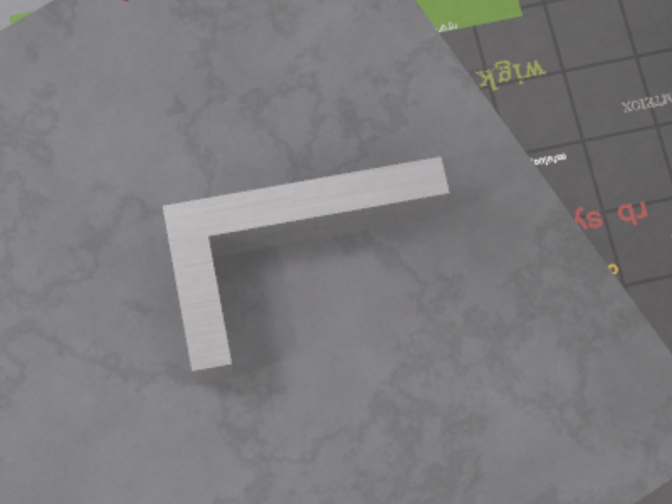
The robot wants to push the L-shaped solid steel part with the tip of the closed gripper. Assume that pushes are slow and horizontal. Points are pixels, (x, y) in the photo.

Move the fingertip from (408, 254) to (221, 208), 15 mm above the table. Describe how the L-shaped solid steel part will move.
It slides, and turns counterclockwise by about 30° (seen from above).
